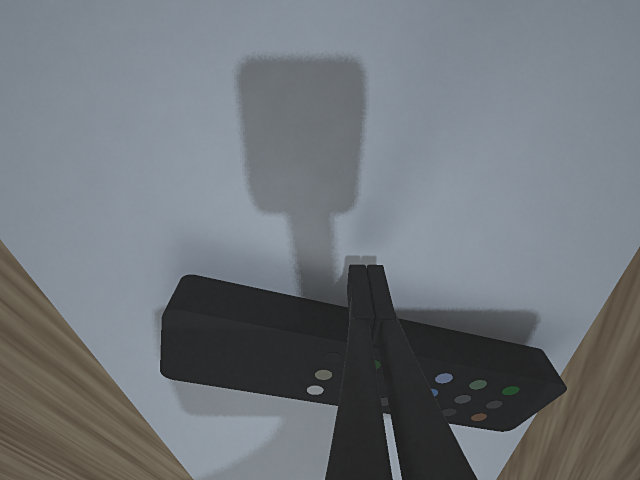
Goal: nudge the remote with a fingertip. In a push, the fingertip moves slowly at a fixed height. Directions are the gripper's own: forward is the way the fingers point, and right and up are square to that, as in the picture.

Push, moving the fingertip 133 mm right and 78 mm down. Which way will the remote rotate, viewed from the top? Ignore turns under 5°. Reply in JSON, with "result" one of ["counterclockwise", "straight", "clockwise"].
{"result": "straight"}

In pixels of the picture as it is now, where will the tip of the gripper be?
(621, 399)
